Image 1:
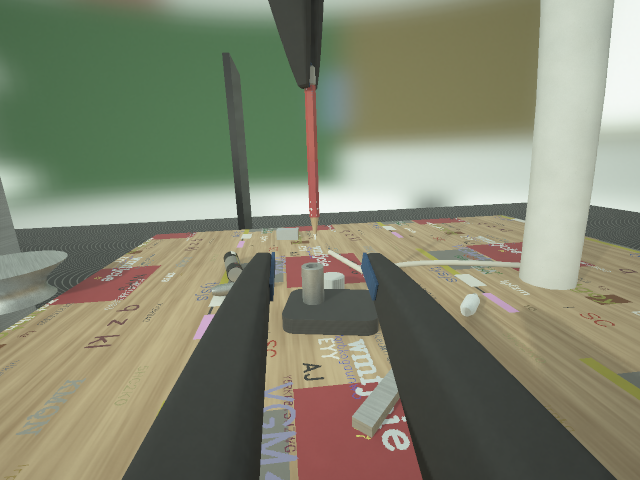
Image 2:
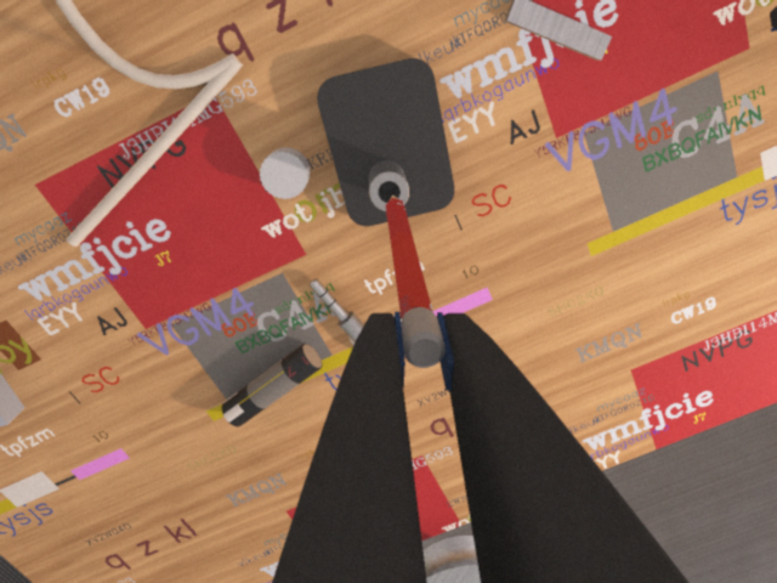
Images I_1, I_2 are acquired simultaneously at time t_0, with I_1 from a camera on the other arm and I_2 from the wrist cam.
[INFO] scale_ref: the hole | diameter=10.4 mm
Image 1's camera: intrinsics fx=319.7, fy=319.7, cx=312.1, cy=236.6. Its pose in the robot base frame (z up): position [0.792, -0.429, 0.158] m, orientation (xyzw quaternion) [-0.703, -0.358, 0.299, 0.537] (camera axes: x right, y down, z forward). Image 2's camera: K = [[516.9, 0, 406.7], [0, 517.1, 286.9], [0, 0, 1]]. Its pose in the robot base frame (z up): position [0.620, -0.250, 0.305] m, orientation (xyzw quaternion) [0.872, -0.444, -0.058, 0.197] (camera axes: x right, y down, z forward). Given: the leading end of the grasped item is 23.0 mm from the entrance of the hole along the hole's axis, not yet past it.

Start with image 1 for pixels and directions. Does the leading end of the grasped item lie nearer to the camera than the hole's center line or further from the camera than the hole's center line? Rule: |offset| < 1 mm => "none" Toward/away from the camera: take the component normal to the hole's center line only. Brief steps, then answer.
Image 1: leading end at (315, 239), hole at (312, 265)
Image 2: leading end at (393, 196), hole at (389, 192)
Let g be the gap along the axis, d the offset away from image 1's camera, and s the offset to the right in image 1
s ≈ 3.1 mm
In image 1 it looks 21.1 mm out along the axis: 0.94 g + 0.33 d = 21.1
In image 2 it looks 1.2 mm across the axis (right is positive): -0.99 d - 0.17 s = 1.2
Solving: g = 23.1 mm, d = -1.7 mm
Answer: Nearer

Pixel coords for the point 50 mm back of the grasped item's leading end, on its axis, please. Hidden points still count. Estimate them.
(313, 176)

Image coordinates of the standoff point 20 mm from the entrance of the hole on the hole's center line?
(311, 242)

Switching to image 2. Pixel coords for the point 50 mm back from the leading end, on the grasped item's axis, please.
(400, 232)

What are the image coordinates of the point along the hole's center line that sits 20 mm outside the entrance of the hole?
(391, 202)

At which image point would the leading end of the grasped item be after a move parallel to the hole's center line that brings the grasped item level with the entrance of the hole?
(390, 184)

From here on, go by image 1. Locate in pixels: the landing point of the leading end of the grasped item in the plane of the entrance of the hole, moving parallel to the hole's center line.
(316, 266)

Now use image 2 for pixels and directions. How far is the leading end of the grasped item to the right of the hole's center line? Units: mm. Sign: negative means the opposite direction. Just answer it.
0.6
